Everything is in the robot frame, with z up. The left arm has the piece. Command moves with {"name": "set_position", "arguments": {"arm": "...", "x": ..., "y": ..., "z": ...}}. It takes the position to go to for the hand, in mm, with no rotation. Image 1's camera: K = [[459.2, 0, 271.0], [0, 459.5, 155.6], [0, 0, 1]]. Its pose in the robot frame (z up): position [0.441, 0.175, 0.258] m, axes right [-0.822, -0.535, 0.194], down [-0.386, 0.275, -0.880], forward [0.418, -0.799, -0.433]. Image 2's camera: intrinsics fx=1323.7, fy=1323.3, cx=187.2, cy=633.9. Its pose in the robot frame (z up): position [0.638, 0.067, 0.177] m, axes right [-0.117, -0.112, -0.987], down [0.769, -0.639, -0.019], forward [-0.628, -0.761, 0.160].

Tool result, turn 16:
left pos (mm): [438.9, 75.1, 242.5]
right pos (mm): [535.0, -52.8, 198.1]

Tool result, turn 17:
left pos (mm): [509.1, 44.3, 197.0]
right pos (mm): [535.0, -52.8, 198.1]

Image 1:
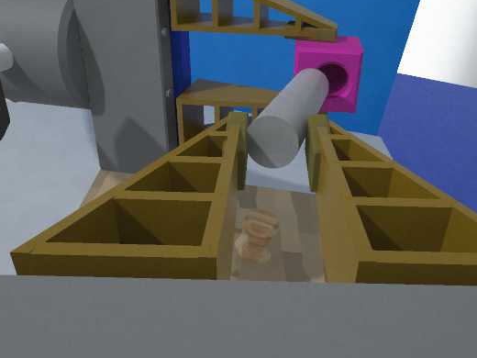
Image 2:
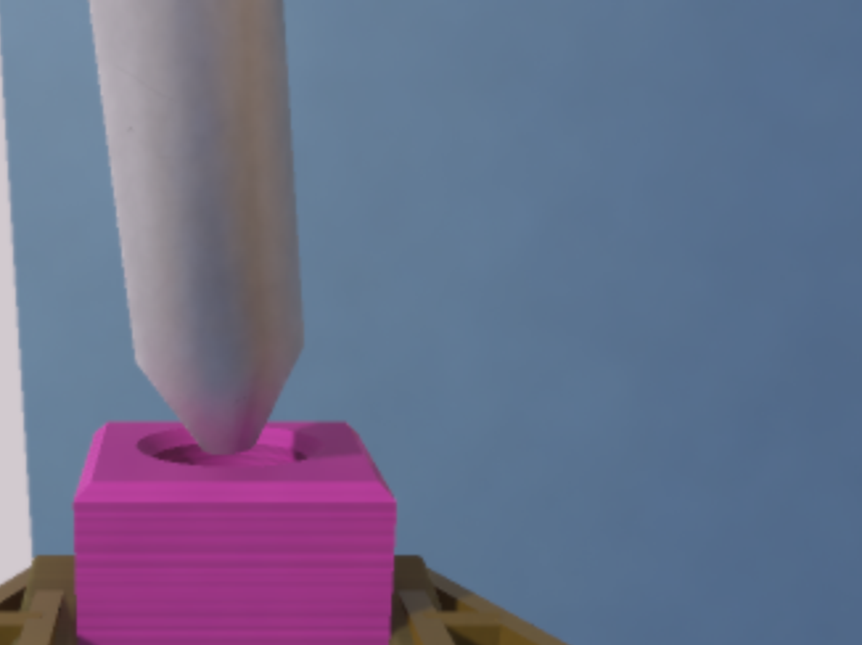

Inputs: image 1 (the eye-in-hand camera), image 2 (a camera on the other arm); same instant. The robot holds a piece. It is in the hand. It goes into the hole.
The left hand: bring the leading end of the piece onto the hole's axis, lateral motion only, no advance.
{"name": "set_position", "arguments": {"arm": "left", "x": 501.6, "y": 40.0, "z": 197.9}}
